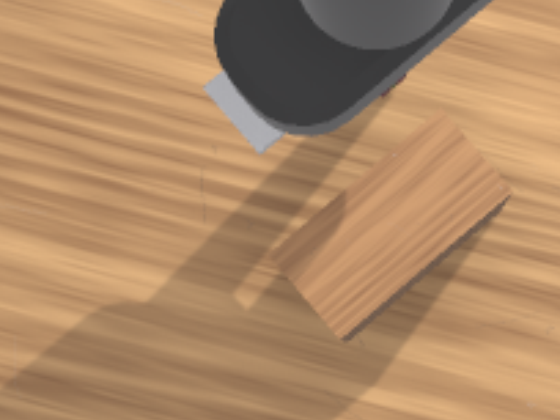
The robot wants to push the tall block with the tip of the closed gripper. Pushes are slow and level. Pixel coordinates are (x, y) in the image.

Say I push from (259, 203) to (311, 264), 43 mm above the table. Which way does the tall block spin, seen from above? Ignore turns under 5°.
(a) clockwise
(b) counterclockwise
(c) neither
b
